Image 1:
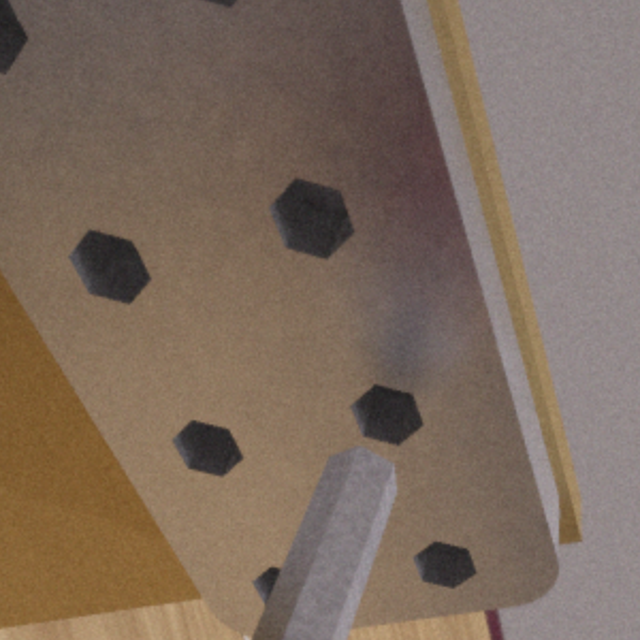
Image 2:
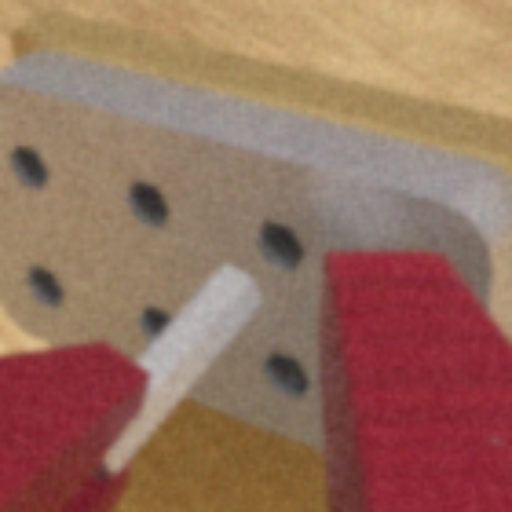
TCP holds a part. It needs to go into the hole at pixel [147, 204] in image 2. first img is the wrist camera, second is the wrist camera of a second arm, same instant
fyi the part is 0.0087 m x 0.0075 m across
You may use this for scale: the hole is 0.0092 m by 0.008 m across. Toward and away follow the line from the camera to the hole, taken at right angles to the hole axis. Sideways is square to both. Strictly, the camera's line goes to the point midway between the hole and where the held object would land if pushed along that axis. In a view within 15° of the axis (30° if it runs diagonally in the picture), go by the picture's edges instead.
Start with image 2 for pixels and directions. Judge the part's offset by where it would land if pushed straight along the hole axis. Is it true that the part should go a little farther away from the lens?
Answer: Yes
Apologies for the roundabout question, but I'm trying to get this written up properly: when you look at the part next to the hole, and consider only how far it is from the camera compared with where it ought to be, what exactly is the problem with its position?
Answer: It's too close to the camera
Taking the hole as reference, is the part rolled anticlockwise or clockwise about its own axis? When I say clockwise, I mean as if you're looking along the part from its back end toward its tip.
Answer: clockwise
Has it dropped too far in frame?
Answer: Yes
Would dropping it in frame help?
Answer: No
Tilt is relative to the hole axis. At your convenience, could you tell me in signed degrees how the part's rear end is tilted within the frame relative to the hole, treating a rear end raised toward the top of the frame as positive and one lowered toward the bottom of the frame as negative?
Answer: -7°
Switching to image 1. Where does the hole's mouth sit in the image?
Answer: (312, 219)
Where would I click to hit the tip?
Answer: (364, 471)
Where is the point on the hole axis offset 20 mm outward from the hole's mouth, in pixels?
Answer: (269, 312)
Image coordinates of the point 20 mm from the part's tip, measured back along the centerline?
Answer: (314, 603)
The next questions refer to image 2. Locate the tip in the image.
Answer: (239, 286)
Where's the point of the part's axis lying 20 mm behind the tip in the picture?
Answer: (164, 371)
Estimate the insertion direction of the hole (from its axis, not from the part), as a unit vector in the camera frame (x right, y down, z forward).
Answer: [0.59, -0.39, 0.71]
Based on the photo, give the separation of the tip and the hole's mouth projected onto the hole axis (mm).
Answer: 10.9 mm
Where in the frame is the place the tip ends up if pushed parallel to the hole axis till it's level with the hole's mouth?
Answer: (279, 252)
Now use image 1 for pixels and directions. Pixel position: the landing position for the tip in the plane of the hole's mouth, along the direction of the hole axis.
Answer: (378, 416)
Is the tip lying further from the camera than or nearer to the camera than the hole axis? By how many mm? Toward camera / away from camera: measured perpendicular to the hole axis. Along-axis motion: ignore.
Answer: further, 21.3 mm
